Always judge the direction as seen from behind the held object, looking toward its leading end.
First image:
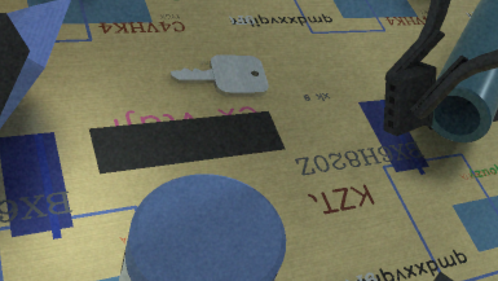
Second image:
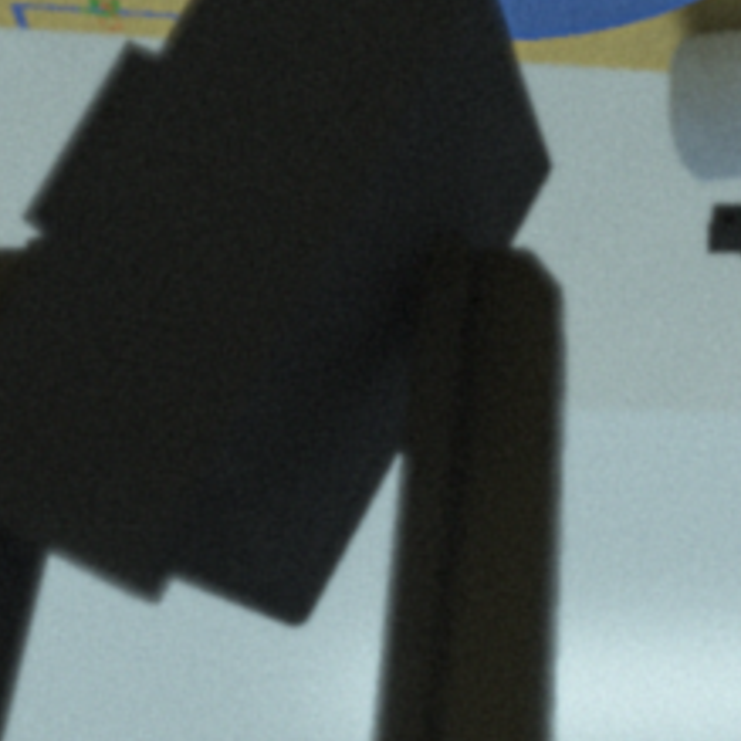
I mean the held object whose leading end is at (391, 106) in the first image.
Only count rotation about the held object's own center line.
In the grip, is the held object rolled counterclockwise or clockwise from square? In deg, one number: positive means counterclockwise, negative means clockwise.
-27
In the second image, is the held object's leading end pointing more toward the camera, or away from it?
away
